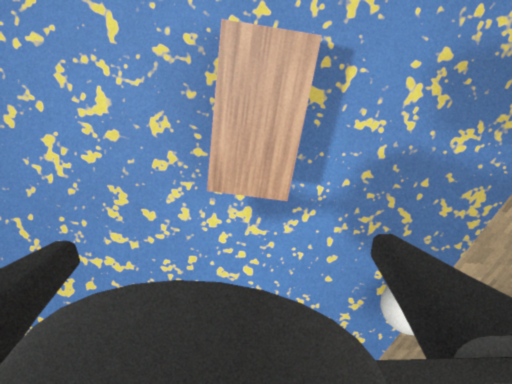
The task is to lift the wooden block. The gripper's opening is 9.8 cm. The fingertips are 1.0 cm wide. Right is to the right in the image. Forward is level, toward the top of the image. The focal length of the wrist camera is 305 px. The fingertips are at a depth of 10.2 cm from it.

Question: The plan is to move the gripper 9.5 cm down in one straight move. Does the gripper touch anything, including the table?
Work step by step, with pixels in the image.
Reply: Path of the gripper's tip: [225, 249] to [237, 158]
Height above the table: 11.6 cm to 2.0 cm
Nothing is in the way.
Answer: No

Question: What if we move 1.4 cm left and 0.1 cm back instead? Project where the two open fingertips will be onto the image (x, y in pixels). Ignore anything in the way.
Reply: [36, 253] and [329, 247]

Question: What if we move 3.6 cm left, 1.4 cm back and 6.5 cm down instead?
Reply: [79, 203] and [259, 199]

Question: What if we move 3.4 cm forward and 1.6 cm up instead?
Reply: [8, 173] and [418, 164]

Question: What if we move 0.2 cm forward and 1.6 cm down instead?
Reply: [99, 223] and [357, 217]
